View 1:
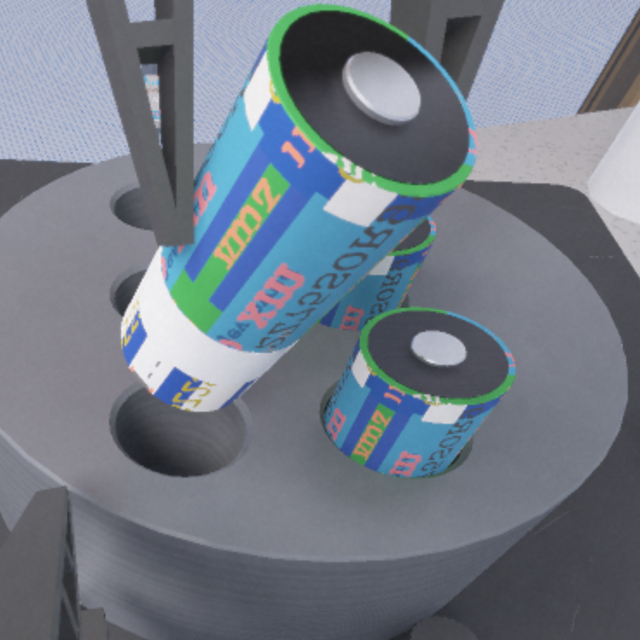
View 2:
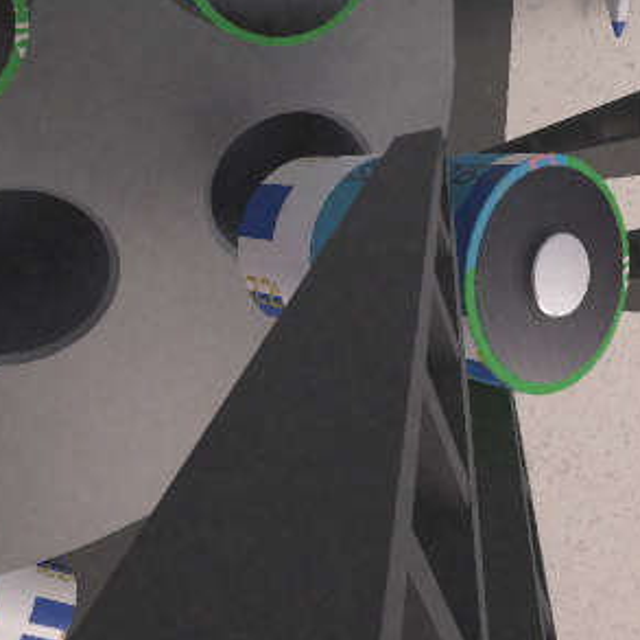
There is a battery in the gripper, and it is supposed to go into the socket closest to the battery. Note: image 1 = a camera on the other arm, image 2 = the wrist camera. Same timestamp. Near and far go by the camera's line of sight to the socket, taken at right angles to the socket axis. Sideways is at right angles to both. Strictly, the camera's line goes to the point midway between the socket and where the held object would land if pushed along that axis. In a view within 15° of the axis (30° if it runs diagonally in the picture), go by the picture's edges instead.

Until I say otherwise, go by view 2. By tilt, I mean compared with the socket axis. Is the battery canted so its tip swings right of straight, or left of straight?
Left

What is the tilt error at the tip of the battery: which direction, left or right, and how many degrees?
Left, 22°

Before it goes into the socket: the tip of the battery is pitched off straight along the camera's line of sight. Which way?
Away from the lens

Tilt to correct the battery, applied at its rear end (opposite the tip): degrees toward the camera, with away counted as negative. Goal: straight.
-9°

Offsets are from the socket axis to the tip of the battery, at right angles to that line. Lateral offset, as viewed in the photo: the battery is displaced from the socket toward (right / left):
Left
